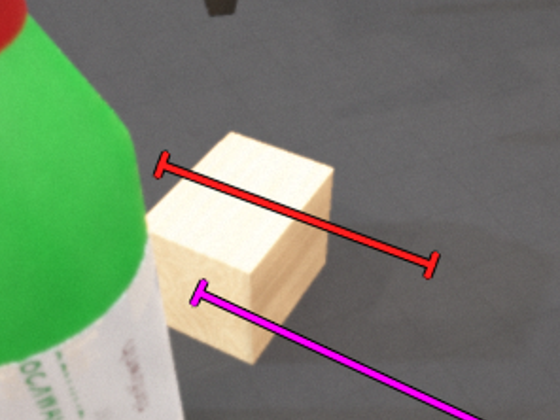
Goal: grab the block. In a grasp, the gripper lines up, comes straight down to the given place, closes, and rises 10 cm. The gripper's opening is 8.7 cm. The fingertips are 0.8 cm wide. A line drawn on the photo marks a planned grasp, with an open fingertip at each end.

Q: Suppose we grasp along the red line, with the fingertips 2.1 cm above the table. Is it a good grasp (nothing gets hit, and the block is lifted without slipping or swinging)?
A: Yes.
